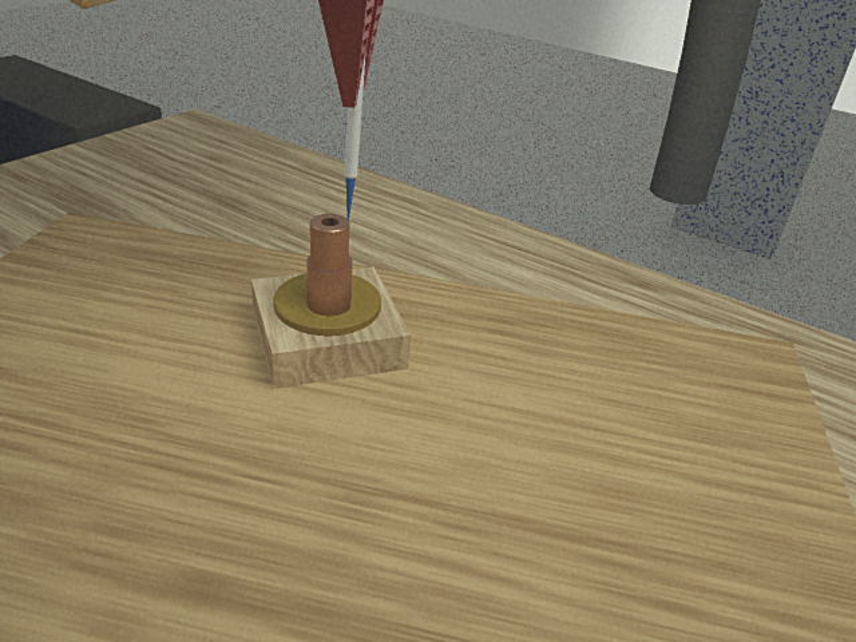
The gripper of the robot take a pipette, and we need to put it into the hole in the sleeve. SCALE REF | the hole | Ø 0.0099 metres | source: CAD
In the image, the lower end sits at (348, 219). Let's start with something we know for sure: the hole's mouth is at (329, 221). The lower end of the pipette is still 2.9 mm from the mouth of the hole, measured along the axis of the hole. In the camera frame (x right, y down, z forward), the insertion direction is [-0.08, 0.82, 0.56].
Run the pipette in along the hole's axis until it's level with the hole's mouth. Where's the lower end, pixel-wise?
(347, 224)

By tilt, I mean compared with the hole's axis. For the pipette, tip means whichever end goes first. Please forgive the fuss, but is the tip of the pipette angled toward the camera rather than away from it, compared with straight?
Yes

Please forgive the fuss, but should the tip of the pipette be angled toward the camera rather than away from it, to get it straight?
No

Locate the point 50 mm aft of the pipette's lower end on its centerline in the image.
(354, 126)

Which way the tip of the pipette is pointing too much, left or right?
It points too much to the left.

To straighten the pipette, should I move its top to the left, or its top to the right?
Top to the left

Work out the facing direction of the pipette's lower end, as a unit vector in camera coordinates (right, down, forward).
[-0.11, 0.90, 0.43]

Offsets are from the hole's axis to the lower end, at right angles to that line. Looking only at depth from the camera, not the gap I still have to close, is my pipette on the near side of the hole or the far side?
It's on the near side.

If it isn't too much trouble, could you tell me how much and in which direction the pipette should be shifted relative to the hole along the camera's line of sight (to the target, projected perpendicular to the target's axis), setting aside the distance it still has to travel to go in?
2.6 mm away from the camera

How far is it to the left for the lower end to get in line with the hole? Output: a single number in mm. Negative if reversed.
9.7

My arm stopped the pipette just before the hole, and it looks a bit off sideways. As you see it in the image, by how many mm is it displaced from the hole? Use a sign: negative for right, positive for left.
-9.7 mm
